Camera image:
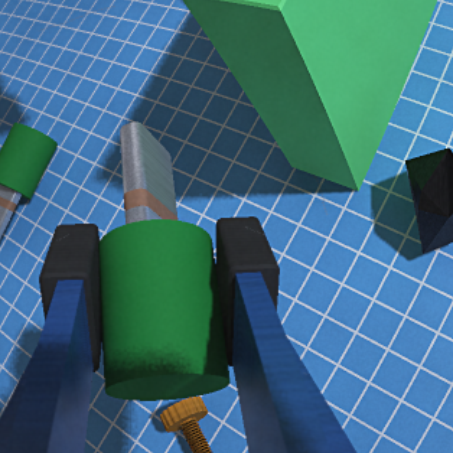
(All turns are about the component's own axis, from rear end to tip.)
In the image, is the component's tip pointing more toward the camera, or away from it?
away

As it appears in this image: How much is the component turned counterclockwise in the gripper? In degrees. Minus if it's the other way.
+26

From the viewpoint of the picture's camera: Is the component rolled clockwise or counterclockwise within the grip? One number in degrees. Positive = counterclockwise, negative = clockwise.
+26
